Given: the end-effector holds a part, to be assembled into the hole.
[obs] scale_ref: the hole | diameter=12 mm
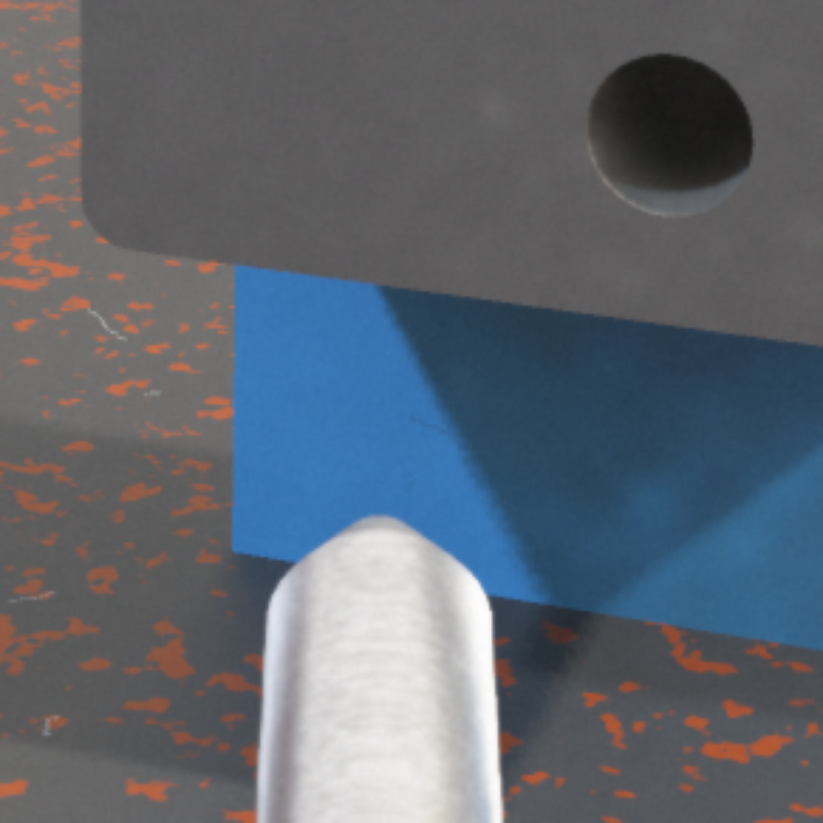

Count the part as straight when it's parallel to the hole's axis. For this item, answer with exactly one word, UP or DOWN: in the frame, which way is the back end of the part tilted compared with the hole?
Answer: DOWN

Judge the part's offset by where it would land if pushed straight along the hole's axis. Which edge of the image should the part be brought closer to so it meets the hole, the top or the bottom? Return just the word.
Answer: top

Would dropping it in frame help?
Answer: No

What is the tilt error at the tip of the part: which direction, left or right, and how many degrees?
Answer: Left, 17°

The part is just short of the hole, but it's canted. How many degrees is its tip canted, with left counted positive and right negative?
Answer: +17°

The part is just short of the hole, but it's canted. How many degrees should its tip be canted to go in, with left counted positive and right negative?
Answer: -17°
